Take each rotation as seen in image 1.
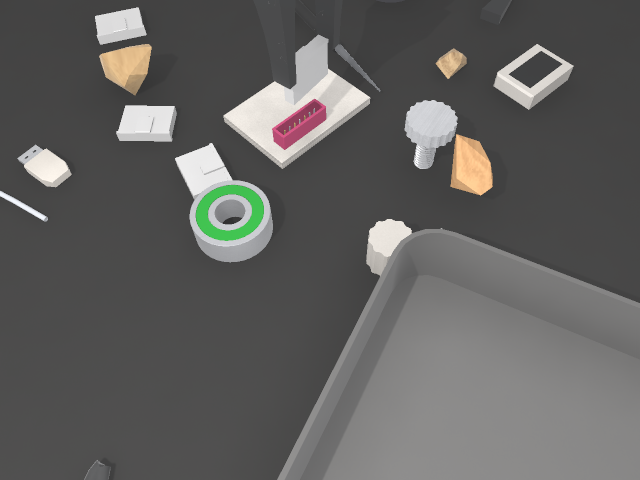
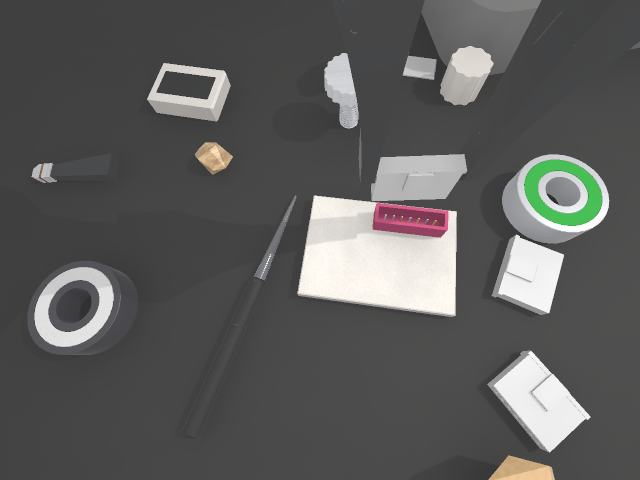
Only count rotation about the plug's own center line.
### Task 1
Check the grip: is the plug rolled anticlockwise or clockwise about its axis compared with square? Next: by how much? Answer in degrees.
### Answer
0°
